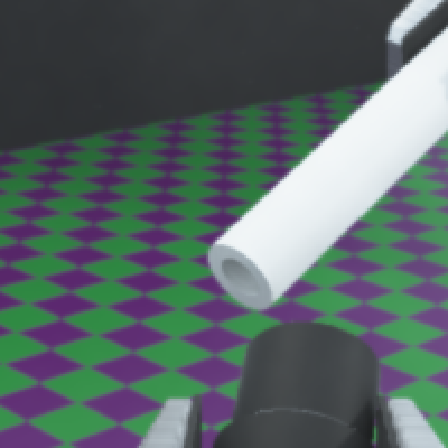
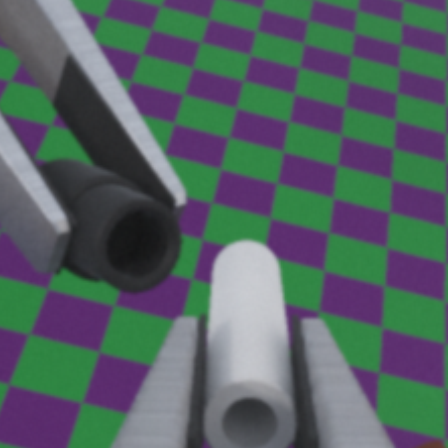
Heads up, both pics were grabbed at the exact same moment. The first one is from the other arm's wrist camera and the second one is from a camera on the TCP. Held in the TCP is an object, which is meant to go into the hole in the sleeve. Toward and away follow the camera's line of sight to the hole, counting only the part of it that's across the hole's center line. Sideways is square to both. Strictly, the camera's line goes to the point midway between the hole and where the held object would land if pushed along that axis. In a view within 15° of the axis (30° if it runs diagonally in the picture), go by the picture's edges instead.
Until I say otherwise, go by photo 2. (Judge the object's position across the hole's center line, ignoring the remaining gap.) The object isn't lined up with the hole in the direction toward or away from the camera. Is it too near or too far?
Too far
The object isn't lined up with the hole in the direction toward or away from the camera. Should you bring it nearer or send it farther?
Nearer
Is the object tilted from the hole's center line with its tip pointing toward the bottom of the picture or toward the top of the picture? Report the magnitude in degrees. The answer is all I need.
up, 13.6°
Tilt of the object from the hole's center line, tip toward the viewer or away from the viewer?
away
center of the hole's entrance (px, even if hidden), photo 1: (312, 364)
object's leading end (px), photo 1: (239, 277)
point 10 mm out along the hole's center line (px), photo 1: (322, 300)
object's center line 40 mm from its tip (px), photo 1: (421, 103)
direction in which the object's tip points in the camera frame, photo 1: [-0.62, 0.62, -0.47]
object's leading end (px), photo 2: (246, 273)
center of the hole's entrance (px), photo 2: (140, 246)
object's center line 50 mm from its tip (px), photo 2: (248, 379)
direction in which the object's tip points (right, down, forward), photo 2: [0.00, -0.23, 0.97]
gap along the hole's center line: 15.2 mm
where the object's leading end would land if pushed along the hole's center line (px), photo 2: (199, 252)
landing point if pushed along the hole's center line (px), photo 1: (220, 370)
